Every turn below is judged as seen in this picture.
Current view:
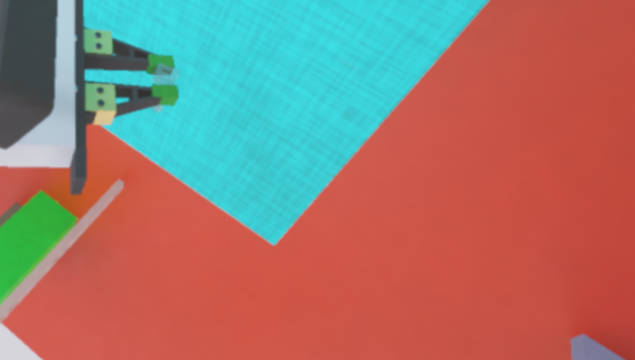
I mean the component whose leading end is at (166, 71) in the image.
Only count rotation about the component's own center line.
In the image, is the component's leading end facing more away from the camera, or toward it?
Toward
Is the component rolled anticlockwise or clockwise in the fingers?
Clockwise
